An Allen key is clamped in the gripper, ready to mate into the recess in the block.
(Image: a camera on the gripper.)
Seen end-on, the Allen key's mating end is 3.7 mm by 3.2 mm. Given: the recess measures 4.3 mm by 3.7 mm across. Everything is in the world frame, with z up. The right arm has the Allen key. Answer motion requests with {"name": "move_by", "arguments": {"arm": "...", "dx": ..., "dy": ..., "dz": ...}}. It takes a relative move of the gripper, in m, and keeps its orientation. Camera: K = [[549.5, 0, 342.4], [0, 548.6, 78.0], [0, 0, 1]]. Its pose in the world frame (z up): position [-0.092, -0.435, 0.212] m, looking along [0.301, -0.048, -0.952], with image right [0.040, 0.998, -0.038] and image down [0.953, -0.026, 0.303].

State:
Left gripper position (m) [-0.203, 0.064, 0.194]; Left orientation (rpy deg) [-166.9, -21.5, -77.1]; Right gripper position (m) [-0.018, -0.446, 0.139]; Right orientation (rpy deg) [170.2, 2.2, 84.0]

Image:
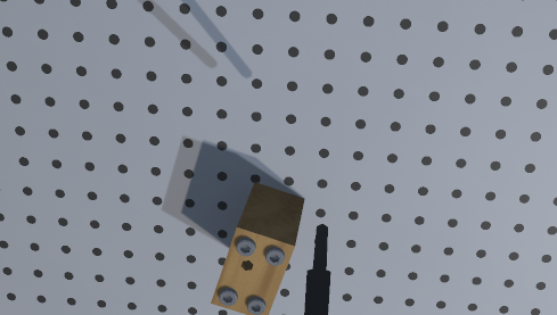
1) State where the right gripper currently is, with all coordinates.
[-0.018, -0.446, 0.139]
